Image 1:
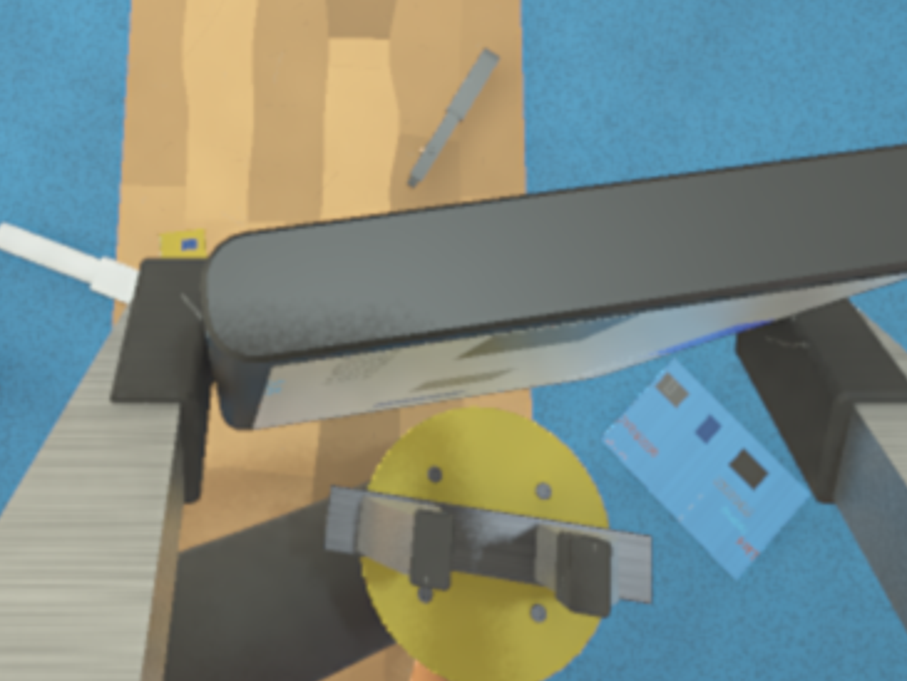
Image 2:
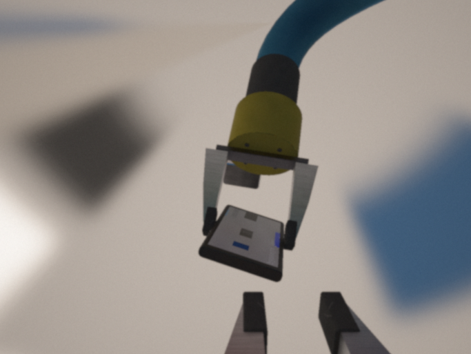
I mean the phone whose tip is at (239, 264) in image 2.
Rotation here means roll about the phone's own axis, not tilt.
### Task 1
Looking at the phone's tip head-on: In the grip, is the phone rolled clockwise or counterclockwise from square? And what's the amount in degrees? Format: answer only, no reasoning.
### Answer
8° clockwise
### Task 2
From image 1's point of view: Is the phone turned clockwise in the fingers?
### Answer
no
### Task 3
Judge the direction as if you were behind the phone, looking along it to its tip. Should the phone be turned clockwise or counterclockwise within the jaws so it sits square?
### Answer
clockwise
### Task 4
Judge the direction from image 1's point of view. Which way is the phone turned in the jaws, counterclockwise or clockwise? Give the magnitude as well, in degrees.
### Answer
8° counterclockwise
